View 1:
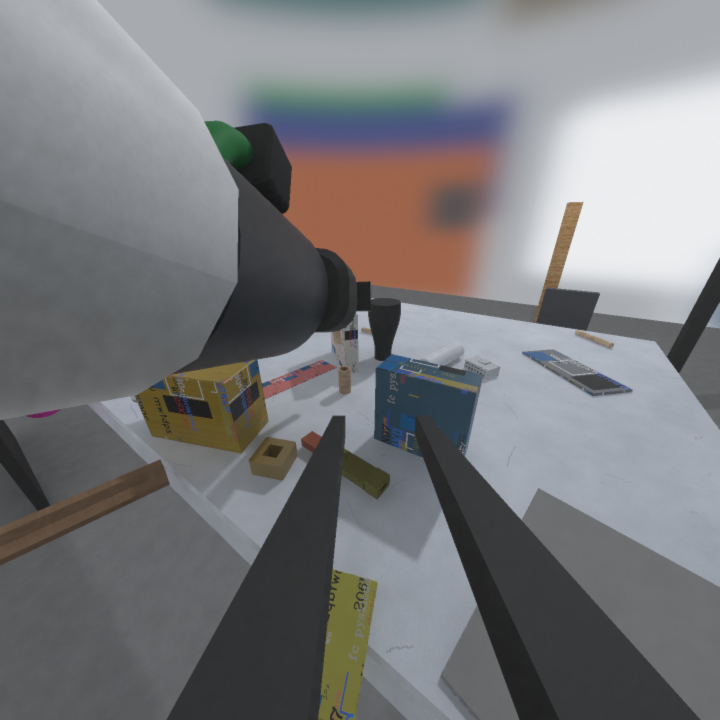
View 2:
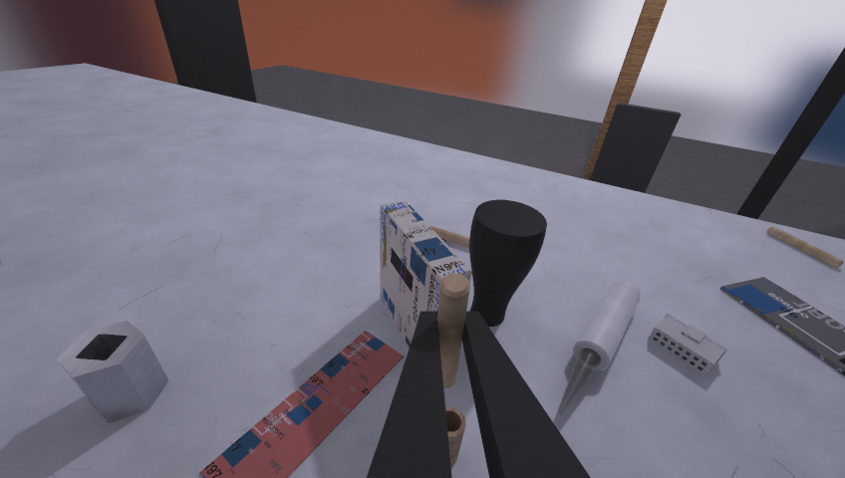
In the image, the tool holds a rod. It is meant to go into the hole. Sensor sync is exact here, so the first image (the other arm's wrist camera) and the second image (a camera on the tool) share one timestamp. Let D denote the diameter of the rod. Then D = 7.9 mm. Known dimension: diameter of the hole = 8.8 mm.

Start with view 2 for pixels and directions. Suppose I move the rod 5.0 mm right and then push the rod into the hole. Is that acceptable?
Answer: Not yet. Tilt the rod's upper end 11 degrees away from the camera, pivoting on its leading end. Then make that move, and guide it straight in.
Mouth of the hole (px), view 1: (344, 368)
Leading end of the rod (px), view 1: (338, 343)
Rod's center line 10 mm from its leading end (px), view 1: (337, 334)
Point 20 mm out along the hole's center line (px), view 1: (343, 350)
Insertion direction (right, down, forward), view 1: [0.00, 0.90, 0.44]
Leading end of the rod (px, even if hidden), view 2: (445, 378)
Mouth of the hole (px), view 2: (450, 421)
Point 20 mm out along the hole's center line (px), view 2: (456, 392)
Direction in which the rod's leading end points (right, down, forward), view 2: [0.00, 0.71, 0.71]
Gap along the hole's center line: 26.9 mm
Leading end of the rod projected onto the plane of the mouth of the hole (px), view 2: (438, 418)
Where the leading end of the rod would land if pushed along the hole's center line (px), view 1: (339, 368)
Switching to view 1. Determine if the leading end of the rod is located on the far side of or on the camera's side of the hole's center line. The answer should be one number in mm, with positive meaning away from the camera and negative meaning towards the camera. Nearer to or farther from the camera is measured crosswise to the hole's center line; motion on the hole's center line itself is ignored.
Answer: 1.9
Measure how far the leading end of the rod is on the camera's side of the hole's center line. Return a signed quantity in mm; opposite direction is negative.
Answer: -1.9
